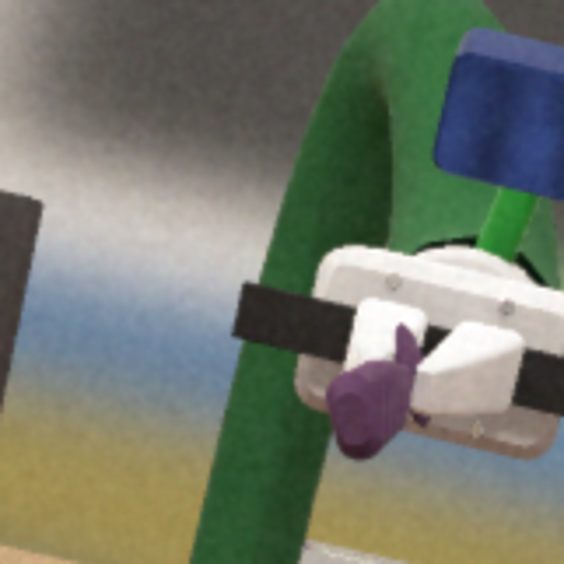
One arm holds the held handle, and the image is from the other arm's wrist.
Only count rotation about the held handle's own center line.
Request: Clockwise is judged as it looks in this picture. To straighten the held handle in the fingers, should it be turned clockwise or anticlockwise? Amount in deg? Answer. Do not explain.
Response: 27.1° clockwise

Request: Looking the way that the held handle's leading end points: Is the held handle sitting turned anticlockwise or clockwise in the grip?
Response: Clockwise

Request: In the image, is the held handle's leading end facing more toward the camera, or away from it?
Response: Toward

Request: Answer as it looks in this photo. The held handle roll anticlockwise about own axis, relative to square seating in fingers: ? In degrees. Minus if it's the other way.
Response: 27.1
